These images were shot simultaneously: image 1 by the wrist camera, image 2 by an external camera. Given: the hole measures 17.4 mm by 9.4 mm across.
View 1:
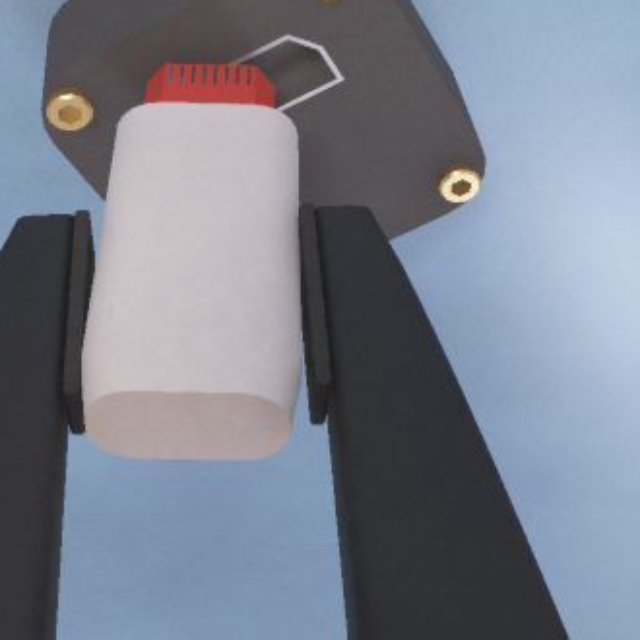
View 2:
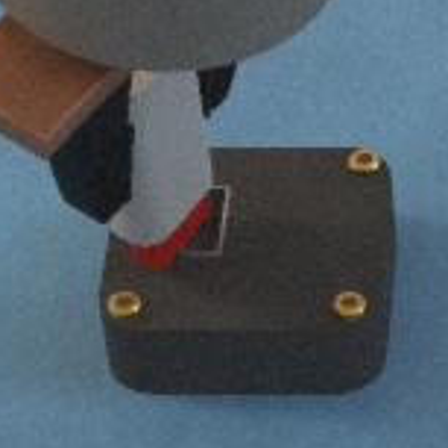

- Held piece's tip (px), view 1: (210, 88)
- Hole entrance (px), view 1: (264, 83)
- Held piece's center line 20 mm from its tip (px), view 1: (202, 204)
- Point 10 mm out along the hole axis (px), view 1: (272, 132)
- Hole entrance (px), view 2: (197, 220)
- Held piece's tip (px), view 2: (167, 232)
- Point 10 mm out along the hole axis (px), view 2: (192, 181)
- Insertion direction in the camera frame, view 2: [0.07, 0.75, 0.66]
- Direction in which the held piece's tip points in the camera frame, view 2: [0.07, 0.66, 0.75]
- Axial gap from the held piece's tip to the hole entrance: 2.3 mm
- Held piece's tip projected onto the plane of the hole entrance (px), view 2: (168, 241)
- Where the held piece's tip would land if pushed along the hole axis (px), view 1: (209, 77)
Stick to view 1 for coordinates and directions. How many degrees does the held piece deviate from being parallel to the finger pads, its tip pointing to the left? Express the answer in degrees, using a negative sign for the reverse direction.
-4
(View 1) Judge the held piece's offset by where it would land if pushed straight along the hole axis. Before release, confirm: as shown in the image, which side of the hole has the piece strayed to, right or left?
Left
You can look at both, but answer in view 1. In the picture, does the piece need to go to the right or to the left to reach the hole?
It needs to go to the right.
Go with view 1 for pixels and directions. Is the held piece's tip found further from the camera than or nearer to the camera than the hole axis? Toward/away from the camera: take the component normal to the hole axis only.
Nearer
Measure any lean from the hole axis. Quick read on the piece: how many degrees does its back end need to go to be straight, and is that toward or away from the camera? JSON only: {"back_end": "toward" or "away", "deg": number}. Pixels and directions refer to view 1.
{"back_end": "toward", "deg": 3}
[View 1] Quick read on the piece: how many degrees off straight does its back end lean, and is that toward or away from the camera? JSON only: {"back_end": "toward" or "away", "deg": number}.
{"back_end": "away", "deg": 3}
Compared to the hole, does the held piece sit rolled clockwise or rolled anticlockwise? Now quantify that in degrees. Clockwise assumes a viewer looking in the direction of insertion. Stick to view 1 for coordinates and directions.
30° clockwise
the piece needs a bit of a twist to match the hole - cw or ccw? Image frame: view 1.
ccw
